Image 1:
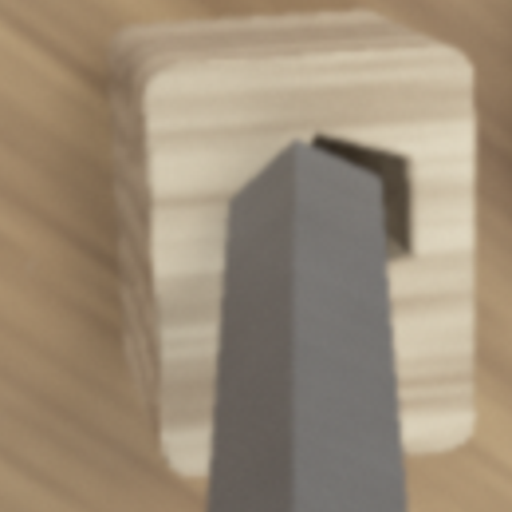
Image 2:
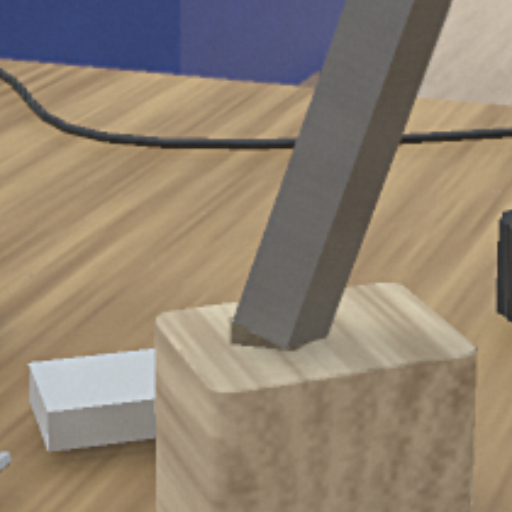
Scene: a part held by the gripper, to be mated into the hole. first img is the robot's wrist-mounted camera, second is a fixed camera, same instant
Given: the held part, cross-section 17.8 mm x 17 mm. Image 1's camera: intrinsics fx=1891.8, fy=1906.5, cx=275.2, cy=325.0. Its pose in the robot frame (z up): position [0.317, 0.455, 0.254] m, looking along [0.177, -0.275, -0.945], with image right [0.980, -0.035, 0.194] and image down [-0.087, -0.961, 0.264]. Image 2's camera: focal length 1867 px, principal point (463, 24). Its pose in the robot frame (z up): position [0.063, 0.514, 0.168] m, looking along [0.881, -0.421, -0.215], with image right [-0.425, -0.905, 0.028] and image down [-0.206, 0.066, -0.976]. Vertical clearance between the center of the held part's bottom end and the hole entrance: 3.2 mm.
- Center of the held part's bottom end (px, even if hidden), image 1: (308, 208)
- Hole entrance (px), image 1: (344, 212)
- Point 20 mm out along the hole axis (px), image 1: (386, 250)
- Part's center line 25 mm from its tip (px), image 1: (309, 316)
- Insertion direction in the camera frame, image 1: [-0.19, -0.26, 0.94]
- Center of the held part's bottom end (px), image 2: (276, 324)
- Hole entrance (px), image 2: (274, 329)
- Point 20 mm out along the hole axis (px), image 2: (275, 225)
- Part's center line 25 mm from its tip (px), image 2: (320, 202)
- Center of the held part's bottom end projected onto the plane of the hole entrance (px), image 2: (276, 340)
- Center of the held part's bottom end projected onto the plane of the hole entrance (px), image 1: (302, 202)

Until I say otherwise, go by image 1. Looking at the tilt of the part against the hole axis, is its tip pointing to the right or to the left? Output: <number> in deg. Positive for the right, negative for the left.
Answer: 11.5

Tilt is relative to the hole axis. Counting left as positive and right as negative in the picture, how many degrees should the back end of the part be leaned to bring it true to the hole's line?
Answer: -11.5°

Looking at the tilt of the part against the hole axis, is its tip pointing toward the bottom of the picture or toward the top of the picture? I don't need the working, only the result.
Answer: Up

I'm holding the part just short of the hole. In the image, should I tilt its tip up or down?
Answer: Down

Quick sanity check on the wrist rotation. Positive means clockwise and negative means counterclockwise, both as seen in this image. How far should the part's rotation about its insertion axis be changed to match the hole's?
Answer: -8.7°

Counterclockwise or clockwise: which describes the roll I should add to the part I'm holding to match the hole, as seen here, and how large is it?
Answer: Counterclockwise, 8.7°.

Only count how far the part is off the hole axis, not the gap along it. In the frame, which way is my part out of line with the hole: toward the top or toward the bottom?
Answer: top

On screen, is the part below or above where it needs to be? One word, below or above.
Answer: above

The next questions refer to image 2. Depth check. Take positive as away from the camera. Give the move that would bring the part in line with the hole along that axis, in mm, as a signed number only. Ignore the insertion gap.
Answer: +5.3

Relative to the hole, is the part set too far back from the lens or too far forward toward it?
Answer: Too far forward toward the lens, 5.3 mm.

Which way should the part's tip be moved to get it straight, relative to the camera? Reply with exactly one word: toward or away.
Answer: toward

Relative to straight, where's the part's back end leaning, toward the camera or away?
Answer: It's leaning toward the camera.
